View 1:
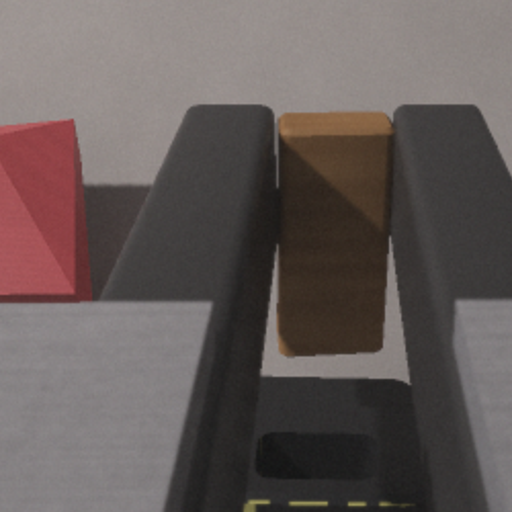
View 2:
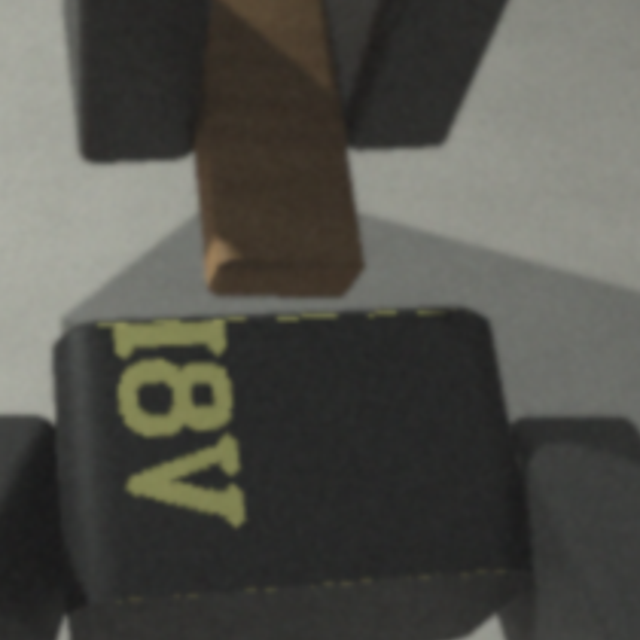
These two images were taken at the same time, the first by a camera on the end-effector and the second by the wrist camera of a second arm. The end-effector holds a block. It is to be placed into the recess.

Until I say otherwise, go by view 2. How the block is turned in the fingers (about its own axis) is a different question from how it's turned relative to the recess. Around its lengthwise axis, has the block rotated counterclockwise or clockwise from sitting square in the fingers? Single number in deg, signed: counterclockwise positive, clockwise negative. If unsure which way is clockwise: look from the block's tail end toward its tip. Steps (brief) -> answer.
Across its tip, its midline runs from (219, 283) to (352, 285)
Square in the fingers, that would run from (218, 286) to (354, 281)
So it's rolled about 7° counterclockwise
Final answer: +7

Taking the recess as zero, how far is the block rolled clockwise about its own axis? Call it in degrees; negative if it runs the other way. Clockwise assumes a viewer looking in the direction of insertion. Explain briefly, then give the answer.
Across its tip, its midline runs from (219, 283) to (352, 285)
Matched to the recess, that would run from (218, 286) to (354, 281)
So it's rolled about 7° counterclockwise
Final answer: -7

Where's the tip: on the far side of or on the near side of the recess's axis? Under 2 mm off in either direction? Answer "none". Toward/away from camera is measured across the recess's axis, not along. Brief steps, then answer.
View 2: tip at (287, 284), recess at (303, 348)
View 1: tip at (329, 342), recess at (317, 455)
Let g be the gap along the axis, d the offset away from view 2's camera, and s the offset to the right in view 2
s ≈ -0.8 mm
In view 2 it looks 6.6 mm out along the axis: 0.91 g - 0.41 d = 6.6
In view 1 it looks 15.8 mm out along the axis: 0.76 g + 0.64 d - 0.13 s = 15.8
Solving: g = 11.9 mm, d = 10.4 mm
Final answer: Far side

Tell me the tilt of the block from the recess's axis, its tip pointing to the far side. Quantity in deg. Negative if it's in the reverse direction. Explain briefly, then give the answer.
Tip at (287, 284)
30 mm back along its center line: (254, 32)
If it were straight, that would be at (255, 37)
The difference has a component of 4.5 px to the near side
At about 6.0 px/mm, that's 4.5 / 6.0 = 0.8 mm
Its tail end leans asin(0.8 / 30) = 2° that way, so its tip points to the far side
Final answer: +2
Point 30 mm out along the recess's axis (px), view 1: (322, 268)
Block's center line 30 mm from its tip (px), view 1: (335, 155)
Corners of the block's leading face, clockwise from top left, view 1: (281, 332), (372, 328), (379, 352), (283, 357)
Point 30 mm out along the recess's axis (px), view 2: (266, 69)
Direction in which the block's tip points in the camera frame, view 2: [0.12, 0.94, -0.31]
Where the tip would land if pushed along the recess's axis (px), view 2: (301, 393)
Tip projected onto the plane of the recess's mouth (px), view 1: (327, 409)

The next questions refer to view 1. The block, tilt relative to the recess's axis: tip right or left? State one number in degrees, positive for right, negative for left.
0

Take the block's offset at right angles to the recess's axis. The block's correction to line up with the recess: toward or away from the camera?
Toward

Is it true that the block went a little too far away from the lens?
Yes
